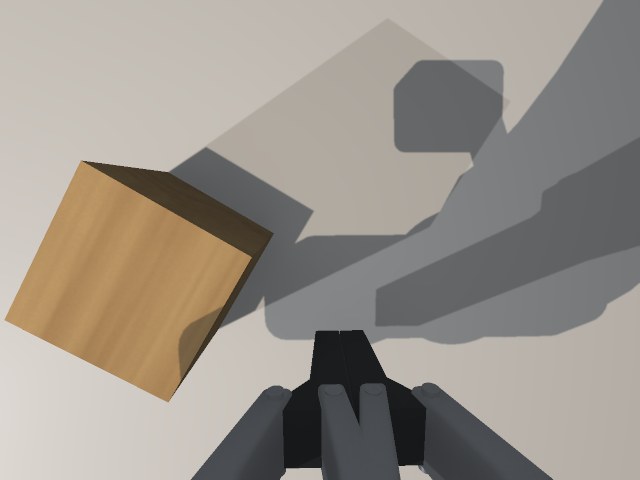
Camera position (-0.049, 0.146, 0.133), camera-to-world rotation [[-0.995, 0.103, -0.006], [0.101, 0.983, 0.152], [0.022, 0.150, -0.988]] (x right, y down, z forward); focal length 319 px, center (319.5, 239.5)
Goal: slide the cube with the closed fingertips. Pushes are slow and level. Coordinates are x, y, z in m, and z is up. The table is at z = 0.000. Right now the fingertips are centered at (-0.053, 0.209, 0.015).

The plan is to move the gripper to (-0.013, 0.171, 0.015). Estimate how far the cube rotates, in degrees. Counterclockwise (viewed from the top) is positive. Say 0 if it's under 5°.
10

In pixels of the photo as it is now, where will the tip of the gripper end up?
(225, 269)

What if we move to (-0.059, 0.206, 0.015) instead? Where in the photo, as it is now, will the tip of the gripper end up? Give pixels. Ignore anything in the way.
(354, 343)

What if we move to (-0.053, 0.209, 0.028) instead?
(342, 368)
